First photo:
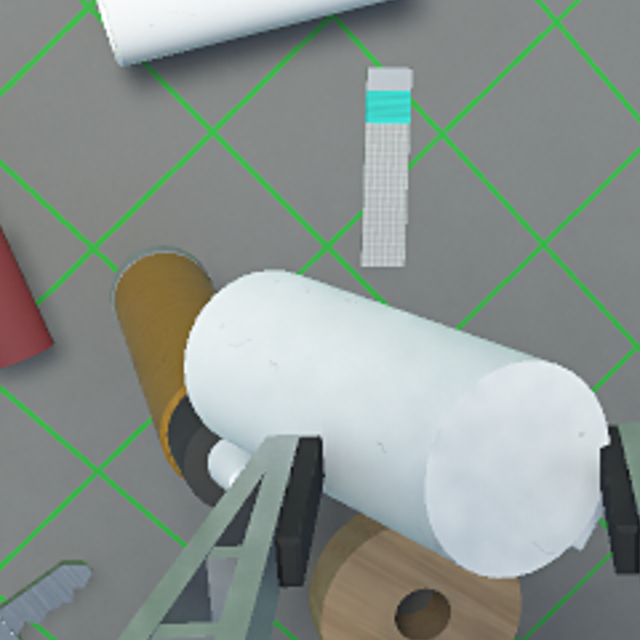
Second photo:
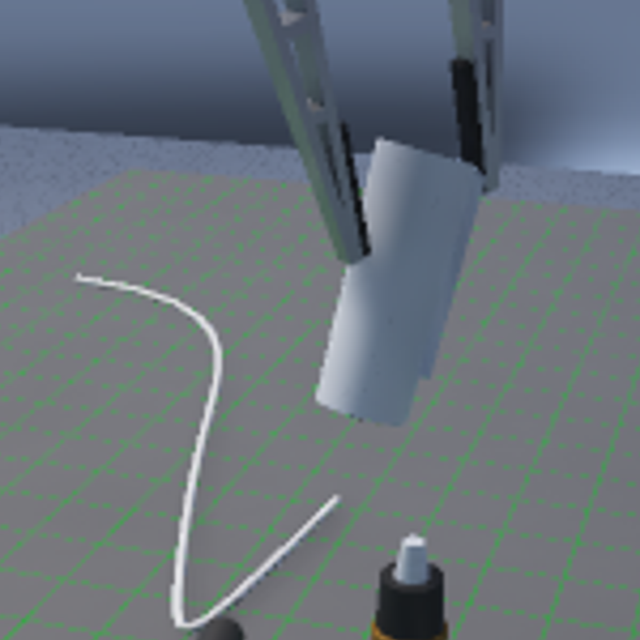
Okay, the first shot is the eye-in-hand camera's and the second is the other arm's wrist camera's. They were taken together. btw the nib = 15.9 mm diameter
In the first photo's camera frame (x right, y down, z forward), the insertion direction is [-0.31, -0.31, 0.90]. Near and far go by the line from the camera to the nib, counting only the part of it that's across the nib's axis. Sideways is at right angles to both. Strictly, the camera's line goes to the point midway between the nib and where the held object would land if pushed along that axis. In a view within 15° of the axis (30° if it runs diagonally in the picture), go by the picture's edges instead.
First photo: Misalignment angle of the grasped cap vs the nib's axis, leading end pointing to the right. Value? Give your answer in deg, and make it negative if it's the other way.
-17
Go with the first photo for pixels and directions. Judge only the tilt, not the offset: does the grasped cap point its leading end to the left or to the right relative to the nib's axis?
Left
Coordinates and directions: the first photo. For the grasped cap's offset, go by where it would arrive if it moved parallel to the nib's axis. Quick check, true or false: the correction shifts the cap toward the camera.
False
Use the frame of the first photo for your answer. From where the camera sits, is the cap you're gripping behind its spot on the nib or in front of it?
In front
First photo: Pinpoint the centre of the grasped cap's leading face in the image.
x=267, y=359
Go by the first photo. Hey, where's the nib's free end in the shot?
x=247, y=483
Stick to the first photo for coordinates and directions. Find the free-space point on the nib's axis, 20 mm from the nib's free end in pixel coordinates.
x=272, y=539
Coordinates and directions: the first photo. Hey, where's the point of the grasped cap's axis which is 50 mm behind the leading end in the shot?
x=510, y=466
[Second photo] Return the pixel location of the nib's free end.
x=413, y=541
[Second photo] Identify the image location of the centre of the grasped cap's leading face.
x=361, y=410
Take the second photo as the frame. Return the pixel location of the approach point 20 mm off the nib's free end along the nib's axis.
x=418, y=454
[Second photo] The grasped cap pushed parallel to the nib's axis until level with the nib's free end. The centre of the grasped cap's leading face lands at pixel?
x=360, y=500
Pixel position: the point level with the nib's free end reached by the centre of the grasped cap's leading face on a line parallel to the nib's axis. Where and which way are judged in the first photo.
x=239, y=312
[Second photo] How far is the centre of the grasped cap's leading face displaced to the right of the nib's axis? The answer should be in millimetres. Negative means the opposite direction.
-12
